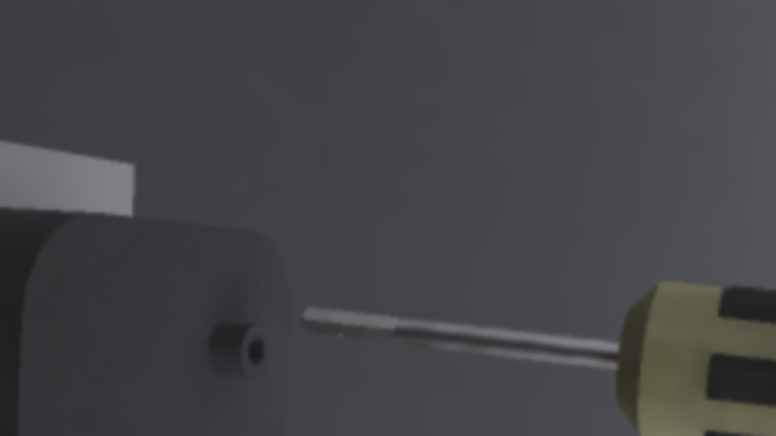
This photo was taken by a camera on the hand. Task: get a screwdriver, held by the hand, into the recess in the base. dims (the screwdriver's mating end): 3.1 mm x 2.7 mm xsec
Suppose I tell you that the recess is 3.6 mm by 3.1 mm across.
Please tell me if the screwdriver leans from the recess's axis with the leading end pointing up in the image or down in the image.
Up
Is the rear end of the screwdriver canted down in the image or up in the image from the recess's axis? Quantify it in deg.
Down, 3.3°
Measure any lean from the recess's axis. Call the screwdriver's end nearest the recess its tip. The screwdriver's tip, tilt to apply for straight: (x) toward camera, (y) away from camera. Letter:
y
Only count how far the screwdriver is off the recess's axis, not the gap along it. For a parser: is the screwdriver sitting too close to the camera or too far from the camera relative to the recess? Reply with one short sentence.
It is too close to the camera.
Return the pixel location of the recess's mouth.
[256, 351]
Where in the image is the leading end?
[306, 319]
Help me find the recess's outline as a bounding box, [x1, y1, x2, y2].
[248, 335, 263, 366]
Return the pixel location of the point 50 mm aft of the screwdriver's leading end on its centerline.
[764, 372]
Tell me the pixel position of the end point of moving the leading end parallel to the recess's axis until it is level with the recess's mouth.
[246, 315]
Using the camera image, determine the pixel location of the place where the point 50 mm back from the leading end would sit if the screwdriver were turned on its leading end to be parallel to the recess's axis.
[763, 346]
